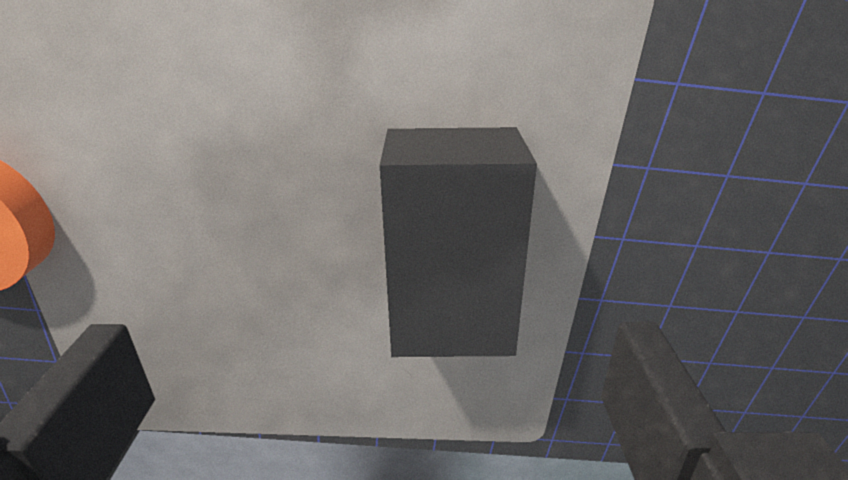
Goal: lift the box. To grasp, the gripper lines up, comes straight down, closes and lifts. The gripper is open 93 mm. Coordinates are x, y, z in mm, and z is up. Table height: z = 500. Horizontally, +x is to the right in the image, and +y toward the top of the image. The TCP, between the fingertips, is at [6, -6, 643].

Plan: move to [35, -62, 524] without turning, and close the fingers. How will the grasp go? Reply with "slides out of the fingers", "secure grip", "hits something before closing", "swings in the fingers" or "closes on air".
secure grip
